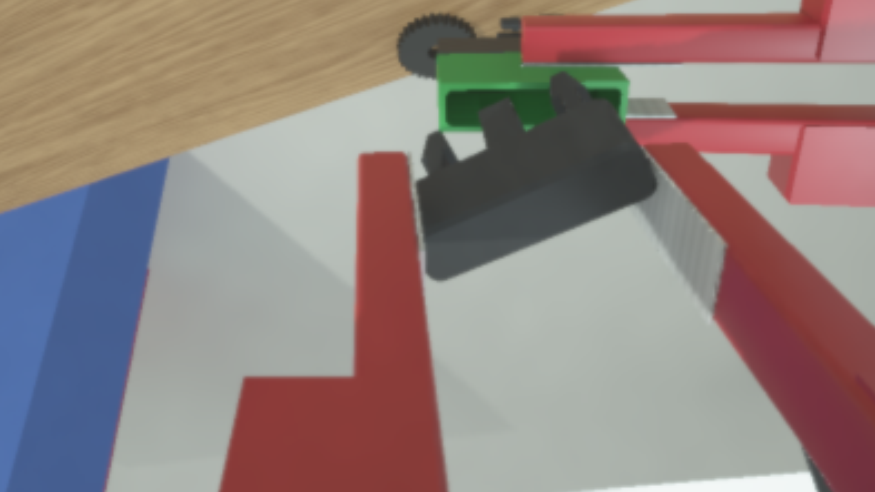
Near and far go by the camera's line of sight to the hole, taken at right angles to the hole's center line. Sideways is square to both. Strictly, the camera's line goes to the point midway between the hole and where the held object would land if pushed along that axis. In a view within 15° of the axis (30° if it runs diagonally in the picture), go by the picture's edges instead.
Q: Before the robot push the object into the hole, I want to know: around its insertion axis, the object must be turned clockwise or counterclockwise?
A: Clockwise
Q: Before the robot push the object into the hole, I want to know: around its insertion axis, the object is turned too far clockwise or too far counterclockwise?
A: Too far counterclockwise
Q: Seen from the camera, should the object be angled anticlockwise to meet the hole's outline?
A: No
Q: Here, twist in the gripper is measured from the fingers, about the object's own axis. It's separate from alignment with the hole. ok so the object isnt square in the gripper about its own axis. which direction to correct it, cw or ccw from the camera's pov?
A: cw
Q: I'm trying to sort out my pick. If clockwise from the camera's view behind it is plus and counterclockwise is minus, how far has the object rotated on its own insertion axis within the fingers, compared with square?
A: -26.8°
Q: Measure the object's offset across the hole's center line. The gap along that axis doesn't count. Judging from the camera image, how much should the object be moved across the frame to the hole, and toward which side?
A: 6.7 mm toward the right
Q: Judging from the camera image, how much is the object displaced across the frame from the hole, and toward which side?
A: 6.7 mm toward the left
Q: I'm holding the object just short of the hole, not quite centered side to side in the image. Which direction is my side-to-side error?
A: Leftward.
